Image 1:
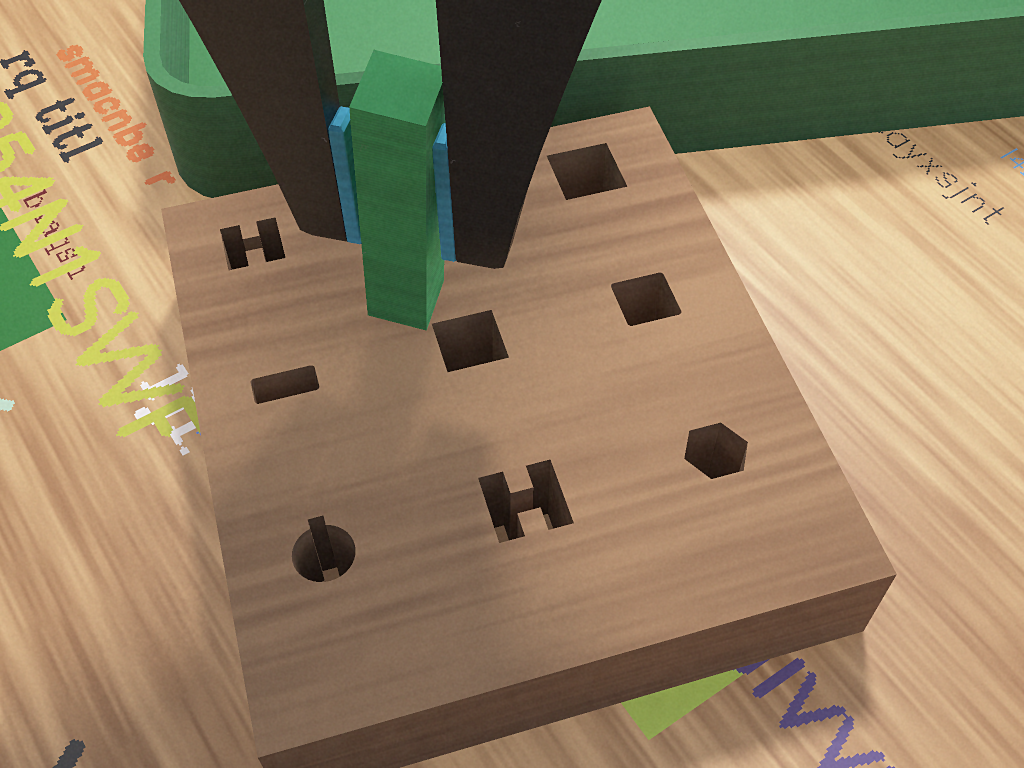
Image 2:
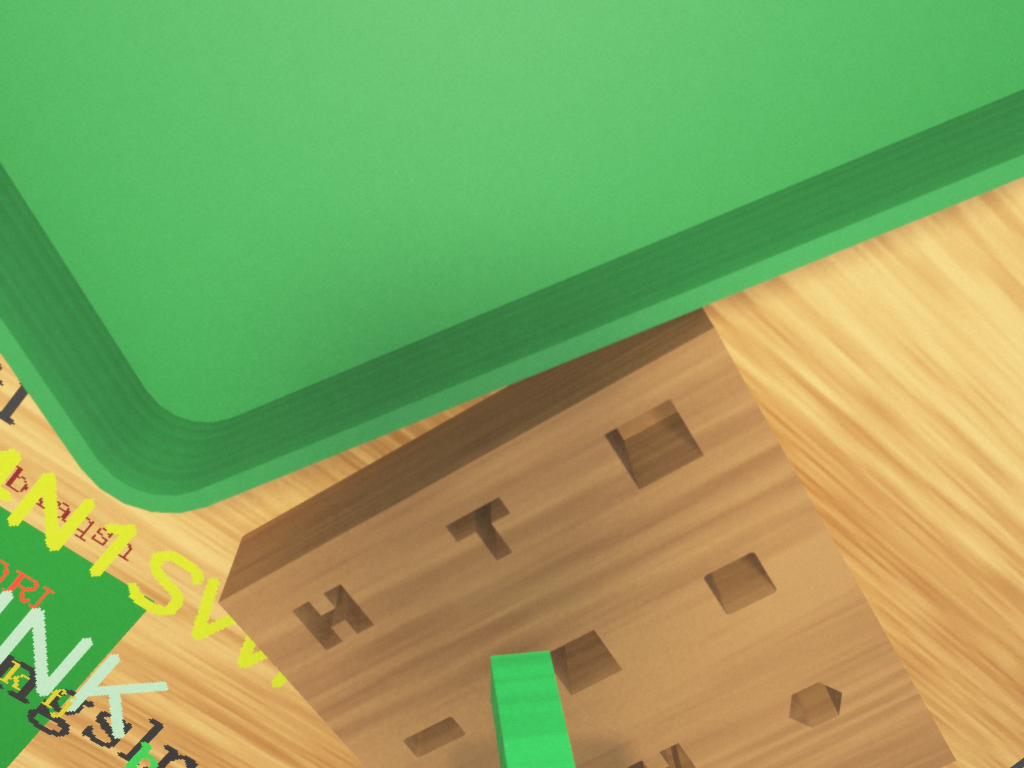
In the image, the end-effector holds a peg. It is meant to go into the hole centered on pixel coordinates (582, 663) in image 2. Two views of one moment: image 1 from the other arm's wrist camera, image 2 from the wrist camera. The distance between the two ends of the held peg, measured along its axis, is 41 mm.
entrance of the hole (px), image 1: (469, 340)
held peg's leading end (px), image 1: (406, 297)
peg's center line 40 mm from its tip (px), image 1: (399, 94)
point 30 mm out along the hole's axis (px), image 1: (462, 180)
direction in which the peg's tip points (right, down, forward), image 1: [-0.06, 0.46, 0.88]
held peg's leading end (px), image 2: (519, 674)
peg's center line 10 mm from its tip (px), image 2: (530, 732)
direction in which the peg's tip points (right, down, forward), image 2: [-0.13, -0.50, 0.85]
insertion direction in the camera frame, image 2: [-0.04, -0.41, 0.91]
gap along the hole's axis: 4.1 mm
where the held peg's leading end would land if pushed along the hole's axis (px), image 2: (518, 654)
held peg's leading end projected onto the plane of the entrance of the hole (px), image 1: (408, 317)
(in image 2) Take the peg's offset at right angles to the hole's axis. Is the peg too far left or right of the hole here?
left
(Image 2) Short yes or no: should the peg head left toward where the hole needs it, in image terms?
No
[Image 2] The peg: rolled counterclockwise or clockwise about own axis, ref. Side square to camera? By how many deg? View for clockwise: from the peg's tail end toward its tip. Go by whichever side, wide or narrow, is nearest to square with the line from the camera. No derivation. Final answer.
clockwise, 8 degrees
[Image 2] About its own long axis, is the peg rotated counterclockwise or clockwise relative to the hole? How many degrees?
clockwise, 31 degrees
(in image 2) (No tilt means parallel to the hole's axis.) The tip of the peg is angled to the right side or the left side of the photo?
It is angled to the left side.
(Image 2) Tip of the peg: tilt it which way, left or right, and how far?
5° to the right
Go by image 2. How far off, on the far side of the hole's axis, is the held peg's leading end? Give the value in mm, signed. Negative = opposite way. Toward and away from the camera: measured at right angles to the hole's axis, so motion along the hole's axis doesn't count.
-2.7
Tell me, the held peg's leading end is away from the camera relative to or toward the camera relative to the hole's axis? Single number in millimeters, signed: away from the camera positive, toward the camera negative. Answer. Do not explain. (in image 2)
-2.7
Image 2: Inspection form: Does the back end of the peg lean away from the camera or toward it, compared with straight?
The back end leans 7° away from the camera.
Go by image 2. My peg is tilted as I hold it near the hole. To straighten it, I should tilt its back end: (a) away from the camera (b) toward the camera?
b
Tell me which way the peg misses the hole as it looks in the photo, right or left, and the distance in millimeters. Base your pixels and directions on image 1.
Left, 8.0 millimeters
